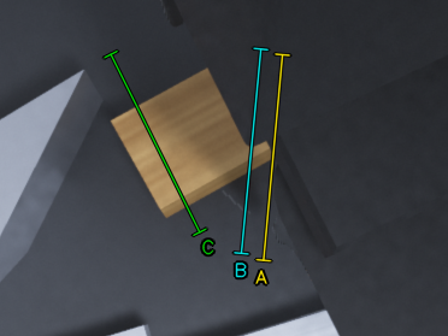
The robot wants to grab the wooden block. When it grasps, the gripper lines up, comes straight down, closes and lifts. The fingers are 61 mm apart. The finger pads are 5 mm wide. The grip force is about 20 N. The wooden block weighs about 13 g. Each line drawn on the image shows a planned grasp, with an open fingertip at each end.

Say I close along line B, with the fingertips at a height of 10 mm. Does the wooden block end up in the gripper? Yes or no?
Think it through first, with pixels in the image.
Open fingertips: [241, 253] and [260, 49]
Way in: clear.
The fingers overlap it by 10 mm from their tips.
They meet a corner or a slope.
That's too steep for friction to hold.
Answer: No
